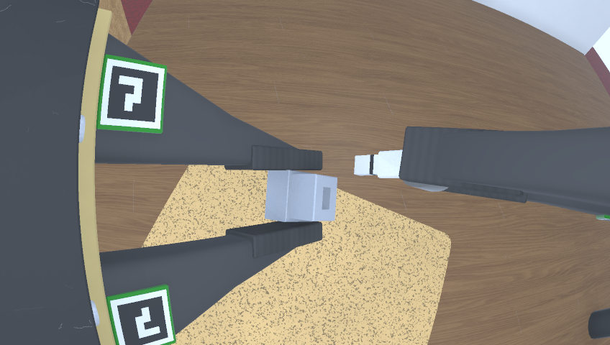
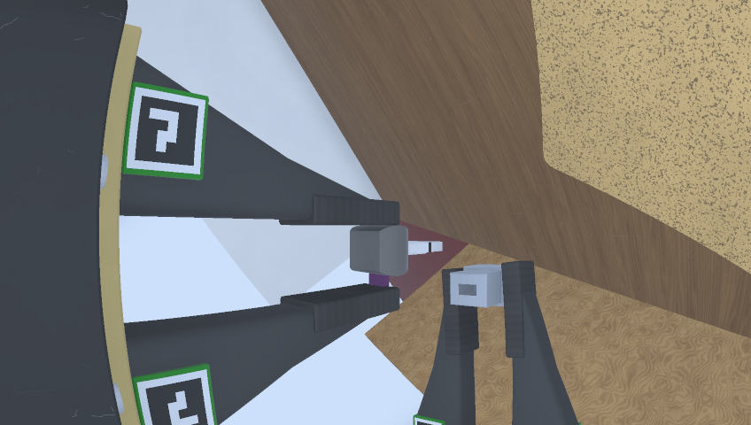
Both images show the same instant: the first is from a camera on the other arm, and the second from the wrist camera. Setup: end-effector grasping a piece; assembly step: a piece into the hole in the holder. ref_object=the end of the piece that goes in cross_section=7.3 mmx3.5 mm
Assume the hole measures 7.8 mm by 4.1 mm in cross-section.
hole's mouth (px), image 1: (326, 198)
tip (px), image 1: (357, 165)
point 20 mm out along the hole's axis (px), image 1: (376, 201)
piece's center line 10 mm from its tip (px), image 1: (378, 164)
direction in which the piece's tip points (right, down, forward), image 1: [-0.72, 0.02, 0.69]
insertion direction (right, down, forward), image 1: [-0.73, 0.01, 0.68]
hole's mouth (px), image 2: (467, 289)
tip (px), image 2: (435, 245)
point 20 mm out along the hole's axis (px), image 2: (434, 297)
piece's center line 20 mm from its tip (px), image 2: (399, 248)
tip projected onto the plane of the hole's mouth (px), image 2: (437, 245)
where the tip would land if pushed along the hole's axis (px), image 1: (354, 165)

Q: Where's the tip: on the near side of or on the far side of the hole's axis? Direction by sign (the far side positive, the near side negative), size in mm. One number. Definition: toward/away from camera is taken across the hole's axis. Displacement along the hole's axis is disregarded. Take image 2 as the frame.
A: 11

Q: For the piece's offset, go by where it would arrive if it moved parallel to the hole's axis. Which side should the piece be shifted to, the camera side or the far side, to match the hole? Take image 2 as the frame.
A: The camera side, 11 mm.

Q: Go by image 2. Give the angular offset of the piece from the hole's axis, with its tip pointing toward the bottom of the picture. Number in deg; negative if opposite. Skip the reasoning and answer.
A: -1

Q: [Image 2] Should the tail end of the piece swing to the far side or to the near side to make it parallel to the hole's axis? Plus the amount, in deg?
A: 1° to the near side

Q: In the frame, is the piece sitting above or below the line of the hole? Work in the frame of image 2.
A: Above

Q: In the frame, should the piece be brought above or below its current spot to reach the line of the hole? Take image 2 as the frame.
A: Below

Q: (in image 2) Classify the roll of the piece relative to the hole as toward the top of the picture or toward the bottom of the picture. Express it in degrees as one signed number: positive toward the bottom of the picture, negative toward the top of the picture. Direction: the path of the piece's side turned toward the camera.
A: 2

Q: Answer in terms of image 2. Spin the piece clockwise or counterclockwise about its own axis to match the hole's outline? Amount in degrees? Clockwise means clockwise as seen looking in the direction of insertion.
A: 2° counterclockwise

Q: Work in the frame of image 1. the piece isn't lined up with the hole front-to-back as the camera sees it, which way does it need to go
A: forward, toward the camera

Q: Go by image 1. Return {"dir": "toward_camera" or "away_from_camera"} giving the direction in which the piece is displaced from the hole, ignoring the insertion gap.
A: {"dir": "away_from_camera"}
